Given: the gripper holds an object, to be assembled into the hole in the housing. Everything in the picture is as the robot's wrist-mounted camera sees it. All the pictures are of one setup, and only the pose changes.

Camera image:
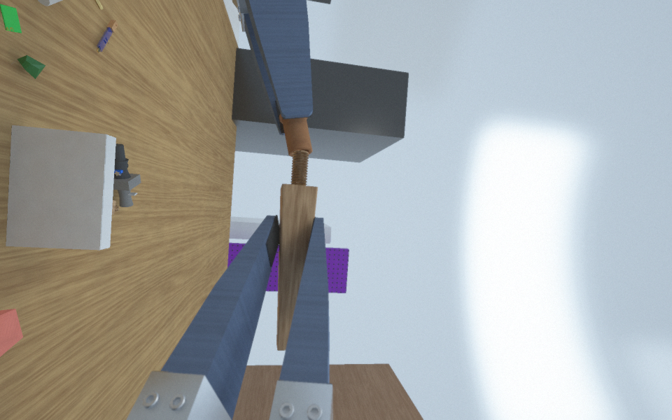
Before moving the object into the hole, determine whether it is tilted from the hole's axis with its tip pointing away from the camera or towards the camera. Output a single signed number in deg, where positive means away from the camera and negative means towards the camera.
-2.2

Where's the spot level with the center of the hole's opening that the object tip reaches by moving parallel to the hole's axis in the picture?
[299, 147]

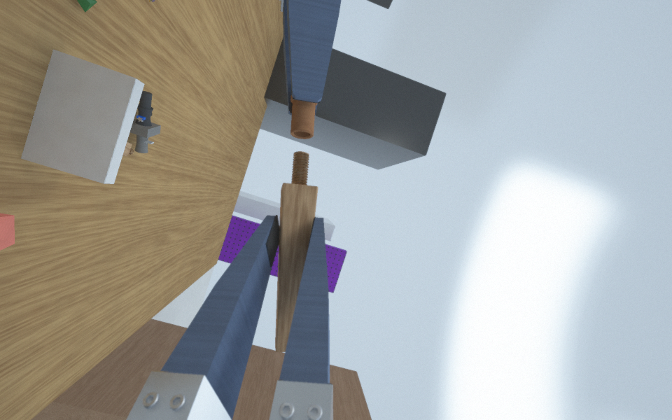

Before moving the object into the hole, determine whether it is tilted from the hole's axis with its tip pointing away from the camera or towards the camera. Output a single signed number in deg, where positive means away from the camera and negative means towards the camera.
2.1

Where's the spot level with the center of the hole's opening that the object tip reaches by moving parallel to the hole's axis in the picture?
[303, 126]

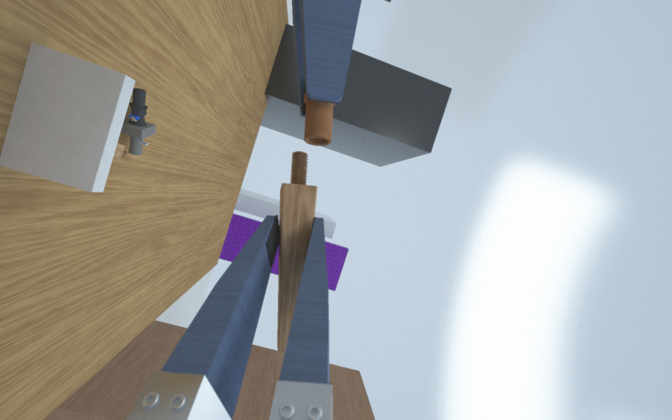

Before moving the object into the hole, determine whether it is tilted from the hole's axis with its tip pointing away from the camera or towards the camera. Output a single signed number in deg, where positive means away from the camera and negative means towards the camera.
3.0

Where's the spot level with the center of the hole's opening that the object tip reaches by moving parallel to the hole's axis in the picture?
[300, 149]

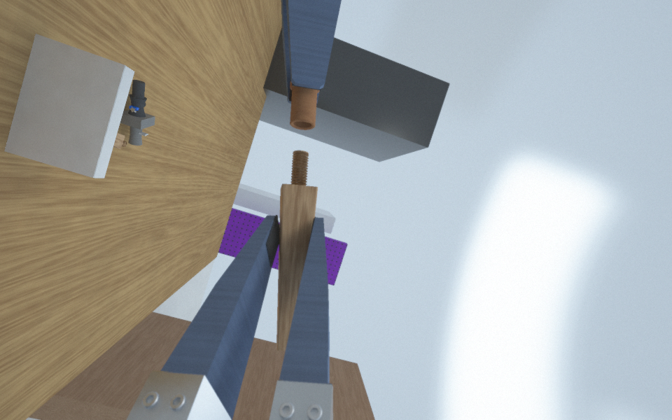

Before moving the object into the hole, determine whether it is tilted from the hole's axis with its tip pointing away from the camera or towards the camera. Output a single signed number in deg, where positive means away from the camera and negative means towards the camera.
0.0

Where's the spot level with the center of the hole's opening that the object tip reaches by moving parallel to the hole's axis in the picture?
[302, 125]

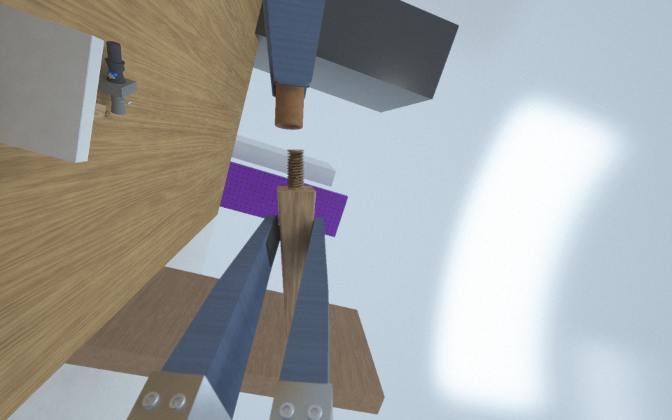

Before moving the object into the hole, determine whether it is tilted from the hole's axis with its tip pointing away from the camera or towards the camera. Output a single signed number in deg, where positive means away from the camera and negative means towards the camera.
-10.2

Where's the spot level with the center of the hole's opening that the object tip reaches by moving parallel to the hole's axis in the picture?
[296, 126]

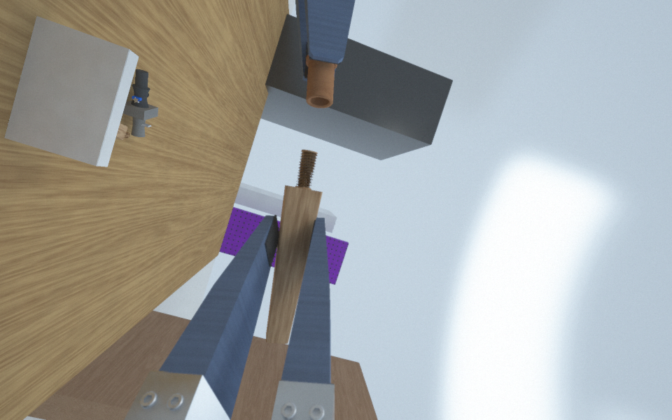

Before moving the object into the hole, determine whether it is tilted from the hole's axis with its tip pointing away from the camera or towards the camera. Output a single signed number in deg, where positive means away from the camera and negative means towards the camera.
-9.7

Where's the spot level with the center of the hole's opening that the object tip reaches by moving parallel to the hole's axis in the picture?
[312, 105]

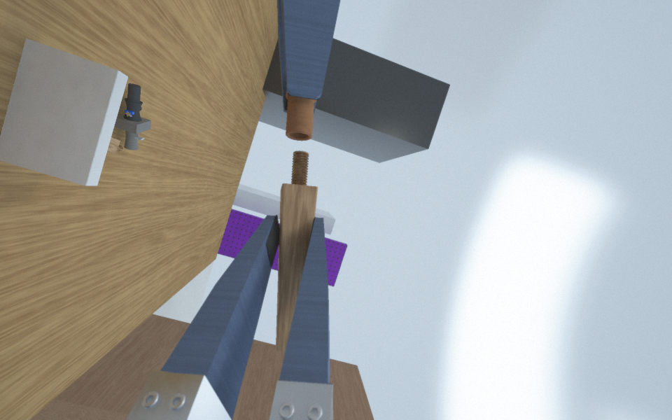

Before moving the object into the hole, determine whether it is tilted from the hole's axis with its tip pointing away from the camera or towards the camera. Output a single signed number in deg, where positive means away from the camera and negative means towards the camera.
1.5

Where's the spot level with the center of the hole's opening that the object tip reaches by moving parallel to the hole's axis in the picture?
[301, 141]

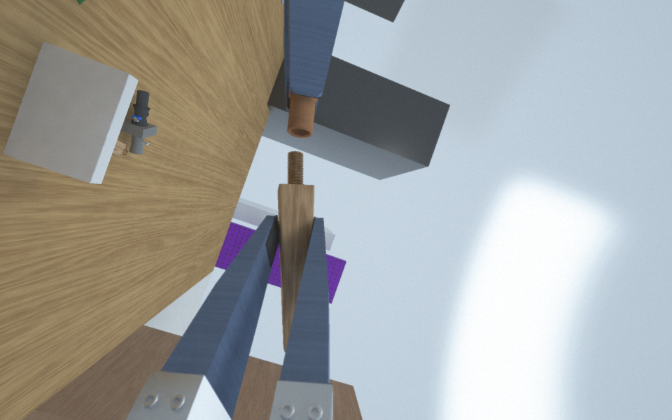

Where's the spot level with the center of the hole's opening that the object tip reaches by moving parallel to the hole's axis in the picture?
[297, 134]
